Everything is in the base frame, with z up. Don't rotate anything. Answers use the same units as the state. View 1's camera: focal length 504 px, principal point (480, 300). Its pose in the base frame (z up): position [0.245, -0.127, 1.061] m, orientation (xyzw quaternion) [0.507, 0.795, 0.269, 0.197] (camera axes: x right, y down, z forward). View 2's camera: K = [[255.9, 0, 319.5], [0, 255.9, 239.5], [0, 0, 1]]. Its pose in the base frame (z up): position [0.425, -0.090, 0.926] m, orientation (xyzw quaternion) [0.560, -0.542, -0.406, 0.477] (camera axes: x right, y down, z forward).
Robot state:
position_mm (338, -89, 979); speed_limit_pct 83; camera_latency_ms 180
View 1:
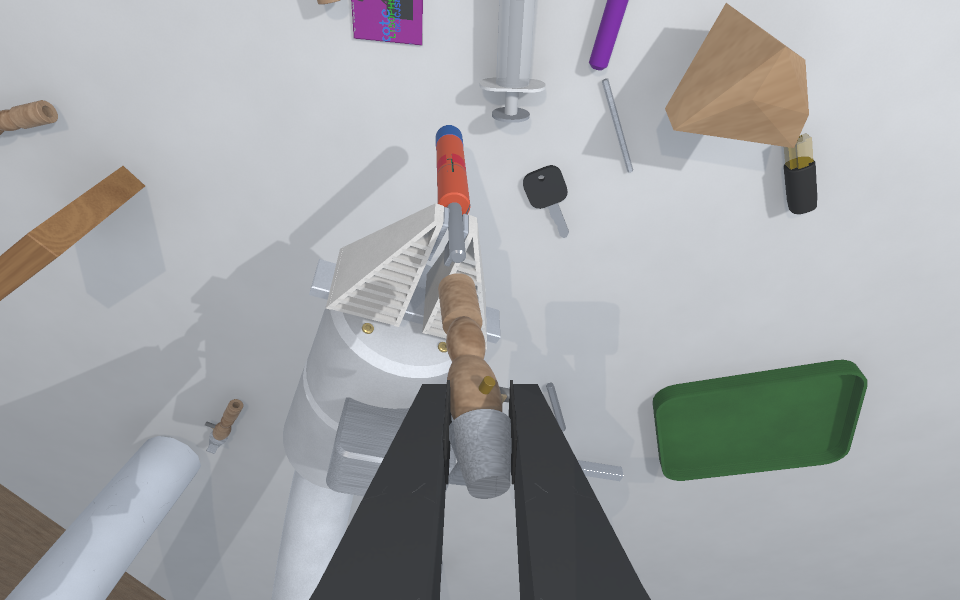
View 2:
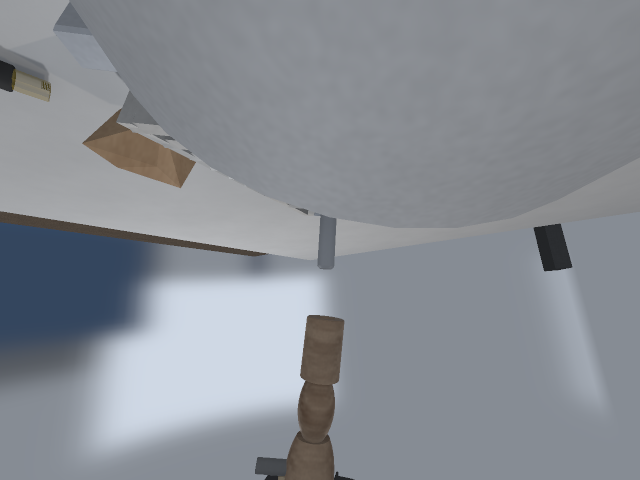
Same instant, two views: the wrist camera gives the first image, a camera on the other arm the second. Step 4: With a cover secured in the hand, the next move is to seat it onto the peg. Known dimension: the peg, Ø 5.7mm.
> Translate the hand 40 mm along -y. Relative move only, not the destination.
(0, -40, 0)
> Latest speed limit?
83%
